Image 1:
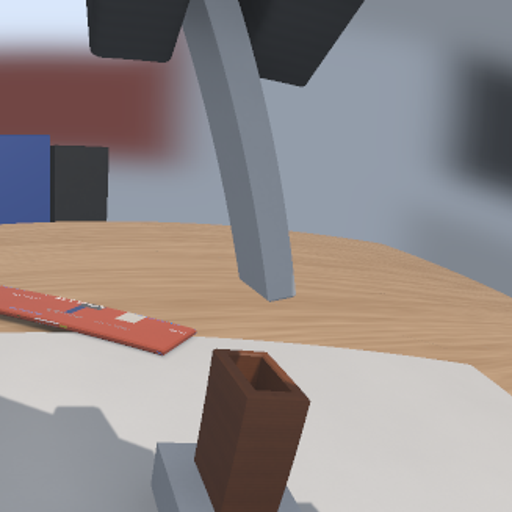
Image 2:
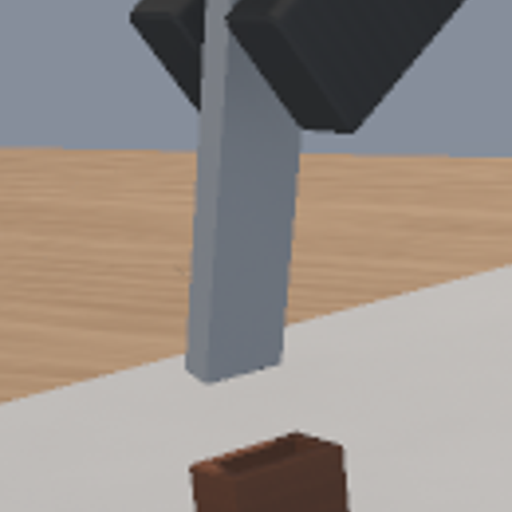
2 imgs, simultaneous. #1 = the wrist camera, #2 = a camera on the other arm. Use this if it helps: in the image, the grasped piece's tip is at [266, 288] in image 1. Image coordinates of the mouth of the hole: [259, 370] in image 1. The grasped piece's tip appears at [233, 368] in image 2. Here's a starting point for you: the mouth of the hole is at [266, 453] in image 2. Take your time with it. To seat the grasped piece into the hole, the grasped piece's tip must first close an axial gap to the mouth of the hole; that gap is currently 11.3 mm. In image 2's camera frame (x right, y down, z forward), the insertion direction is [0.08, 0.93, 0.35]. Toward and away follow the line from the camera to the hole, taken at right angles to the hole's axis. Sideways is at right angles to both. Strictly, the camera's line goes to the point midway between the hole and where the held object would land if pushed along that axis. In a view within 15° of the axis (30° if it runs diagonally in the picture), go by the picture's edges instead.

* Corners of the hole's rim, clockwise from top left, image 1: [227, 352], [261, 355], [293, 391], [256, 389]
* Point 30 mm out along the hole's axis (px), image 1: [290, 157]
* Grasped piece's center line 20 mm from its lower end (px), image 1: [242, 146]
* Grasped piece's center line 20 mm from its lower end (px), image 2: [245, 211]
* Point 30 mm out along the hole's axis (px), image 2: [238, 206]
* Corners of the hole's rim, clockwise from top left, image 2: [210, 462], [294, 436], [321, 444], [237, 471]
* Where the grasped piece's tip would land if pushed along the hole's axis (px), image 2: [244, 459]
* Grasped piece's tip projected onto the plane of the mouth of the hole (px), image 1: [253, 362]
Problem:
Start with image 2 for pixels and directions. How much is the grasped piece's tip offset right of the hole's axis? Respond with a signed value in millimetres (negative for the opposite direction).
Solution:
-2.7
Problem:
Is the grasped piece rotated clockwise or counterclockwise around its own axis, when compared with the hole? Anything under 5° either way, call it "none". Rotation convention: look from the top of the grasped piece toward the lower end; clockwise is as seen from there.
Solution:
none
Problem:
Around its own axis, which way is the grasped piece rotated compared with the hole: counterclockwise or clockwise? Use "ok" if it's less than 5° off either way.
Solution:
ok
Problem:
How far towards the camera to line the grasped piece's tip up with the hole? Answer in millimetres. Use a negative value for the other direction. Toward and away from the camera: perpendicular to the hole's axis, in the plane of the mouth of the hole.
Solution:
-1.5
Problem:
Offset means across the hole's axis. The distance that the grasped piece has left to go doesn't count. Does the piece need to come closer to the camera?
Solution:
No.
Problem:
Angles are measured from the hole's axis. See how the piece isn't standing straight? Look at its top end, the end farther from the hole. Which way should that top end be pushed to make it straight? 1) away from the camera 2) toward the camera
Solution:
1
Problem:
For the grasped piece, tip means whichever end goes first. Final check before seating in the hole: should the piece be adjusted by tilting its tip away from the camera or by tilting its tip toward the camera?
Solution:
It should be adjusted by tilting its tip 14° toward the camera.
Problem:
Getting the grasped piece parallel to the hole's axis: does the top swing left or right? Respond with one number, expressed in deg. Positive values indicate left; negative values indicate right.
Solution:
10
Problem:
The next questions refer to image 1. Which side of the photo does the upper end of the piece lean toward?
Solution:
The left.
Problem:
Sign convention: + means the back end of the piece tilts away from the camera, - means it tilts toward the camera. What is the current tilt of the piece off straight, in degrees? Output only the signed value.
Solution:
-8
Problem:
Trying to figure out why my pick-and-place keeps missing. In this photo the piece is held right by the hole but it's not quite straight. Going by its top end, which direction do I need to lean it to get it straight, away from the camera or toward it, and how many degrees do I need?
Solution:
Away from the camera, 8°
